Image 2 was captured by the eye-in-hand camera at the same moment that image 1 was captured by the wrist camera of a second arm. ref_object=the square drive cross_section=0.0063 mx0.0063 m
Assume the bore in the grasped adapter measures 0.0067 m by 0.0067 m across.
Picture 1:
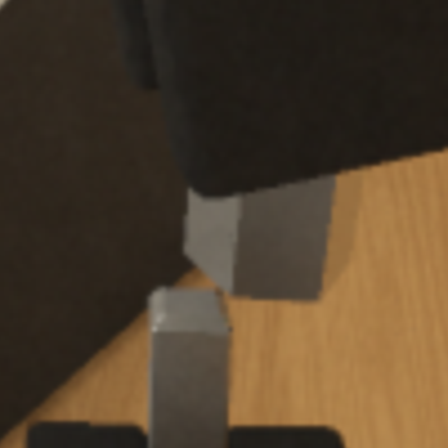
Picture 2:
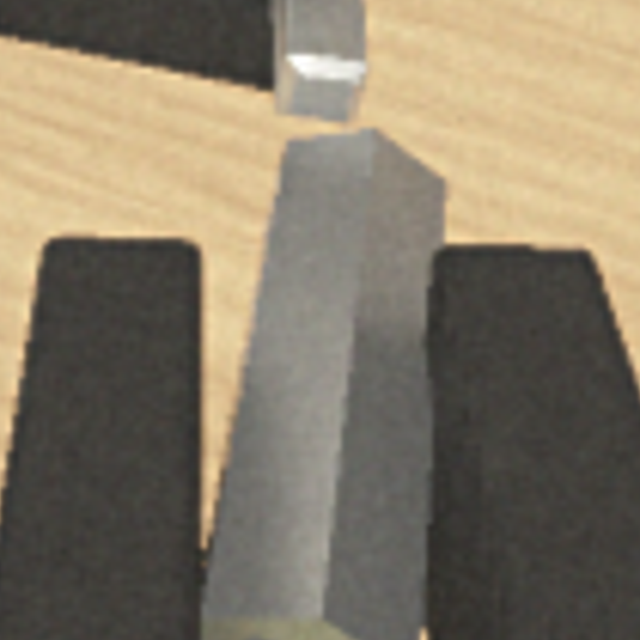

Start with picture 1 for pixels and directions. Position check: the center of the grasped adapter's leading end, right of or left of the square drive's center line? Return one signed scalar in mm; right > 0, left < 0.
6
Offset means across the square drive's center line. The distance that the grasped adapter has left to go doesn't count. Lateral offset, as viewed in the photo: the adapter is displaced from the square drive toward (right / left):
Right
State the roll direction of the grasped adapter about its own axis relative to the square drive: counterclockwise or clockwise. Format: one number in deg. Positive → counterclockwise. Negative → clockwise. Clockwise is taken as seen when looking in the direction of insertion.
-1
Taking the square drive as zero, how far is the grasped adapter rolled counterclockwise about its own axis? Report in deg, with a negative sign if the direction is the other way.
-1
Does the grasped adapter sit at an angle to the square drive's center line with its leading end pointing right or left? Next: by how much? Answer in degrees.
Left, 3 degrees
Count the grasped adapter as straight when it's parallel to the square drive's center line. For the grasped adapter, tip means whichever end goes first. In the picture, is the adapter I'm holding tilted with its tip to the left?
Yes
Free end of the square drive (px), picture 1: [190, 301]
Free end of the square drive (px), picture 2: [321, 98]
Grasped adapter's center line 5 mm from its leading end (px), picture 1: [272, 208]
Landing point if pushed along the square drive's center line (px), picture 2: [355, 167]
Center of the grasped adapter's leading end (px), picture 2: [356, 187]
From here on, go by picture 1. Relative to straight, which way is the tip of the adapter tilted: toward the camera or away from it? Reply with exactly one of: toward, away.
away
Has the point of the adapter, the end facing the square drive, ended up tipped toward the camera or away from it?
Away from it
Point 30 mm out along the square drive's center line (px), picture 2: [338, 480]
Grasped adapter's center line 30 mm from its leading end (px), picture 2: [308, 582]
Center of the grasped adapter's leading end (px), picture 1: [267, 259]
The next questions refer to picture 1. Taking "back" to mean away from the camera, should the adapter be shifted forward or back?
forward
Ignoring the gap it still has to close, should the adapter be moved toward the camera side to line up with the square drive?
Yes
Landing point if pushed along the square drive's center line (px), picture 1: [266, 281]
